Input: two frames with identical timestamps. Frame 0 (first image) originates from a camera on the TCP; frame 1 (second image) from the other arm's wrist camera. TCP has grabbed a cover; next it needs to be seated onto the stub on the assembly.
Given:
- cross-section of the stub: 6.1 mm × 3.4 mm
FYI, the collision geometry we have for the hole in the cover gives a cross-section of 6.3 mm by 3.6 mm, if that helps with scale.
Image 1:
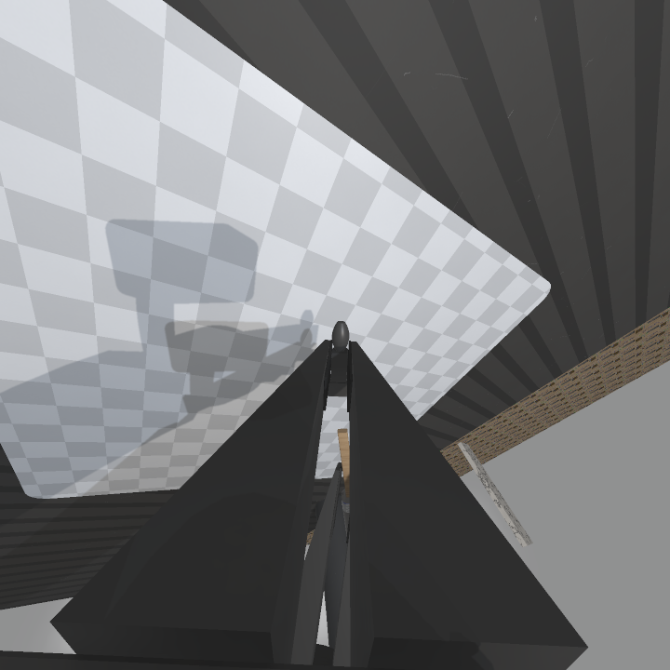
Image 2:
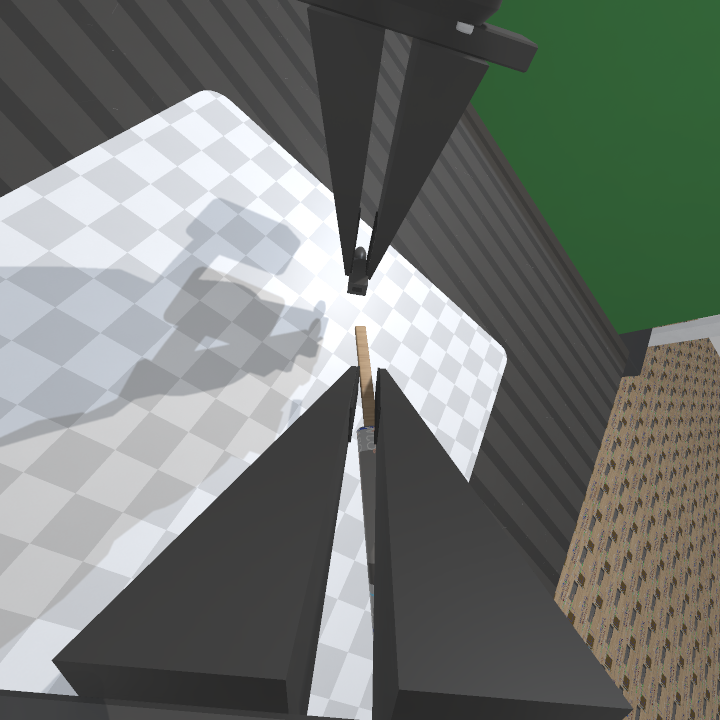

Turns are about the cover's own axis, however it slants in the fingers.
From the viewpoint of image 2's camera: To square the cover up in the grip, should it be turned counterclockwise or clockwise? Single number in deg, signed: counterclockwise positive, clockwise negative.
-0.1
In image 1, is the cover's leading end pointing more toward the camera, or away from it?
Away
